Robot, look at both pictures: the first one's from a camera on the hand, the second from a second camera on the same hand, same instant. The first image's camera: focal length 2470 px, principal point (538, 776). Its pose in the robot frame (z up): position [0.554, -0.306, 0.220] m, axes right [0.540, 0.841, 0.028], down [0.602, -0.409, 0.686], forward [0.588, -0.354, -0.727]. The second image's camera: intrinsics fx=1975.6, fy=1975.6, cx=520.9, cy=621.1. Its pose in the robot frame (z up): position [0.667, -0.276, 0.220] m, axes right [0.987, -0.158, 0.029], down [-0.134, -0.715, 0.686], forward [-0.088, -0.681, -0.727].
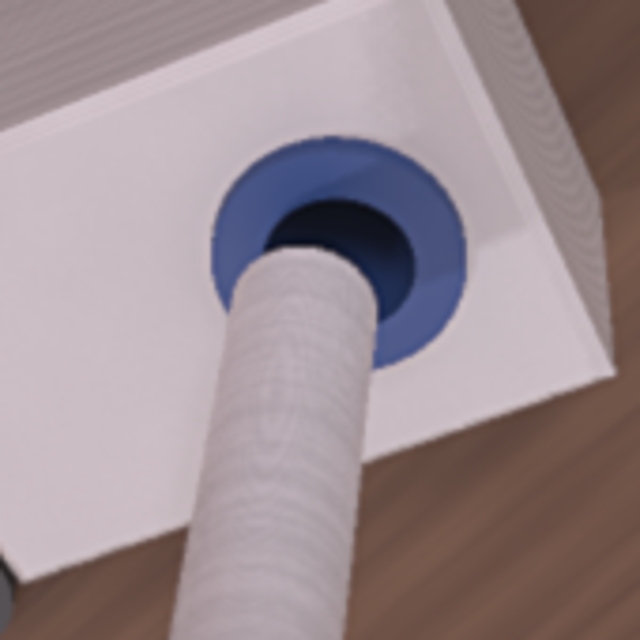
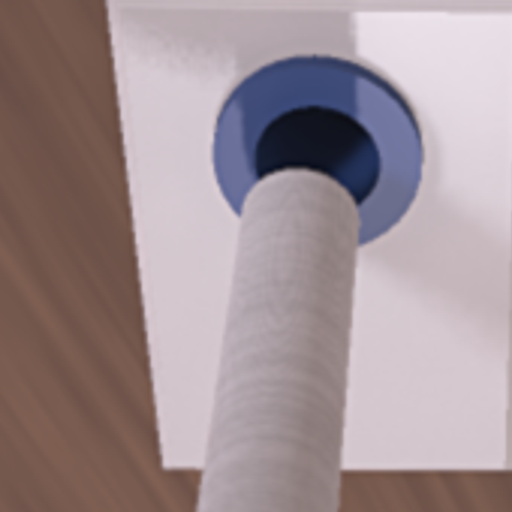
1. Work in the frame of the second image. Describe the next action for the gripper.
Swing the held tube's back end 2° to the near side, pivoting on its tip. Shift the held tube 1 mm right and 2 mm to the near side. Then slide it straight in.
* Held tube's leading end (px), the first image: (304, 310)
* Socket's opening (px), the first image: (339, 266)
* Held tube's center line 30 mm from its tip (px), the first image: (269, 551)
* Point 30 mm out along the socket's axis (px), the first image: (325, 493)
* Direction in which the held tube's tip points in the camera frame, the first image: [0.01, -0.69, 0.73]
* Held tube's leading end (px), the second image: (300, 220)
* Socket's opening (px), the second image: (317, 162)
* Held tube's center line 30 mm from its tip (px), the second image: (278, 421)
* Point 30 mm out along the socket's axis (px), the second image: (301, 342)
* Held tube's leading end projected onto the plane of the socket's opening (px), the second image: (304, 181)
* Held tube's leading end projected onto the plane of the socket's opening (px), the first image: (308, 261)
